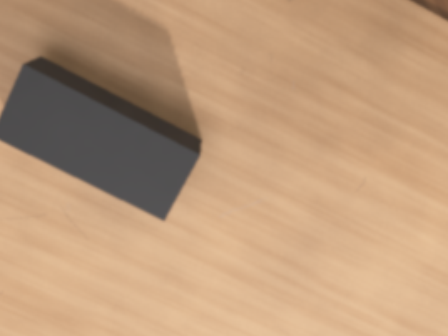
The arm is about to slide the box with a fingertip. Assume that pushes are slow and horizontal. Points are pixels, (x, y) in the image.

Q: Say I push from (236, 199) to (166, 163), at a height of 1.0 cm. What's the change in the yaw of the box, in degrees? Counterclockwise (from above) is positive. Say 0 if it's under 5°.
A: 0
